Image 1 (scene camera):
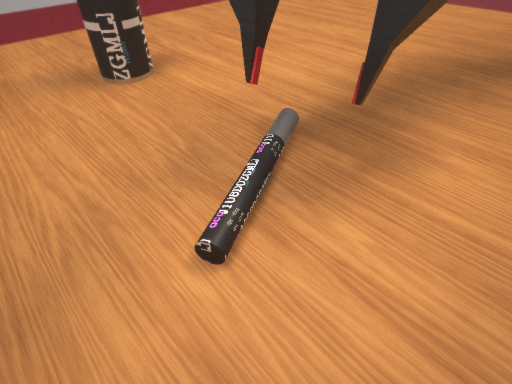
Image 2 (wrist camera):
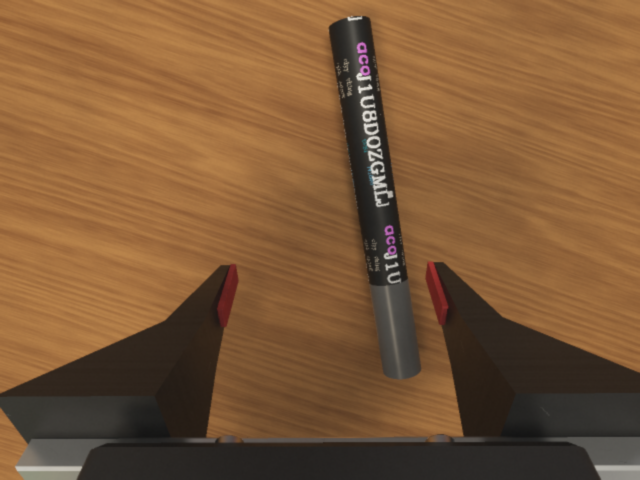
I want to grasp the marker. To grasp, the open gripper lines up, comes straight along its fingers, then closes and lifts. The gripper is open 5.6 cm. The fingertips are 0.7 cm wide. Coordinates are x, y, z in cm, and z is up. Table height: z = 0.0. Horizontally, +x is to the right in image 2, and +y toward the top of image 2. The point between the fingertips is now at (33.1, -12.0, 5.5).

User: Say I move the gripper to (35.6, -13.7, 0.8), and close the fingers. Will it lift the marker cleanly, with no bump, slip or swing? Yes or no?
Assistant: Yes

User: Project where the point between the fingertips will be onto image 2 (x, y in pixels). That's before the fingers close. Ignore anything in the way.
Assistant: (392, 285)

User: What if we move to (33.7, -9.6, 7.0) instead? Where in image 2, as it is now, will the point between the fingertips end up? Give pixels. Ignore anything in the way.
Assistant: (357, 192)

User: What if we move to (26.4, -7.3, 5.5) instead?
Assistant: (95, 106)

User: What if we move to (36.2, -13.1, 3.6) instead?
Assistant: (420, 290)

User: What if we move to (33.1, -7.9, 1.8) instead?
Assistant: (331, 138)

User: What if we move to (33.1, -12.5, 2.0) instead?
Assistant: (330, 261)

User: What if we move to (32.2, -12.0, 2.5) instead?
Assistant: (308, 251)

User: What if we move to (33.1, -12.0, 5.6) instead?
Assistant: (331, 271)
